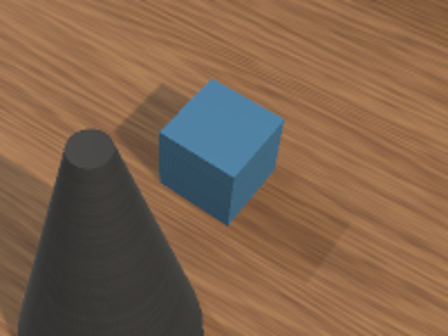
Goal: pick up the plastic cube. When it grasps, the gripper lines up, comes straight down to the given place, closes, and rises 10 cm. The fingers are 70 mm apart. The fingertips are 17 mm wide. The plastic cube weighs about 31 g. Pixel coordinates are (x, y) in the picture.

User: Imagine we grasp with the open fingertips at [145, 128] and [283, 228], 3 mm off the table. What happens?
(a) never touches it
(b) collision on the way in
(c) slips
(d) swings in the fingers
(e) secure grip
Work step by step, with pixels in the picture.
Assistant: Way in: clear.
The fingers overlap it by 30 mm from their tips.
Width at the pads: 33 mm
Once gripped, the pads press on it head-on.
Weight: about 31 g
Center of mass: [219, 152], 3 mm horizontally from the middle of where it's gripped
The pads can hold that.
Answer: e
